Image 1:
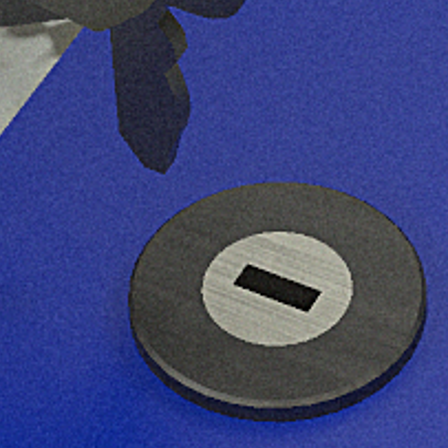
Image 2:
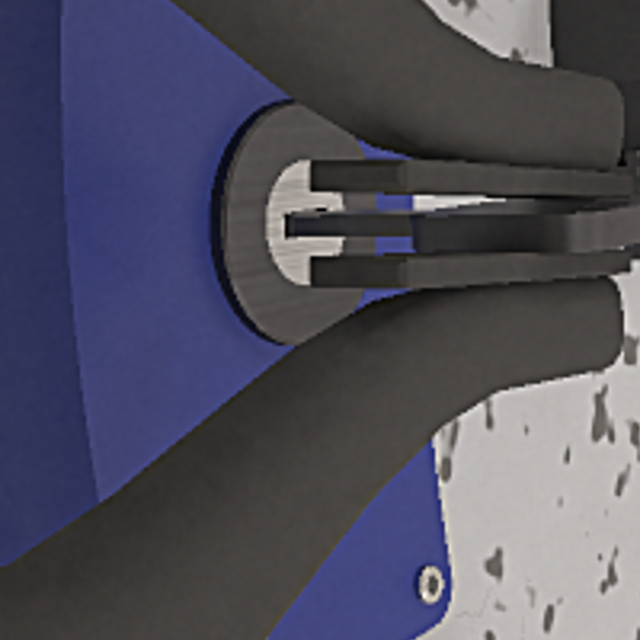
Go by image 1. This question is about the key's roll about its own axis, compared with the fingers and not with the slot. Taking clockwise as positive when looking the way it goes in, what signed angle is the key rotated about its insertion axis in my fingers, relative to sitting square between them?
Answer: -5°
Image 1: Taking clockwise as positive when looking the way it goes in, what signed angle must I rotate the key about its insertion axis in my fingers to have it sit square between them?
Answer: 5°
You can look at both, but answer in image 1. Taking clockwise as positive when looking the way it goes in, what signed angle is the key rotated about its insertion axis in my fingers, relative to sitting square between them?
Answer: -5°
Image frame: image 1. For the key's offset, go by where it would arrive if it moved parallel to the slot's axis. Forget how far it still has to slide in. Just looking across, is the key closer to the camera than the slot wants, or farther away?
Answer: farther away
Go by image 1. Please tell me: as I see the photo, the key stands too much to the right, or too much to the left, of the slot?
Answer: Too much to the left
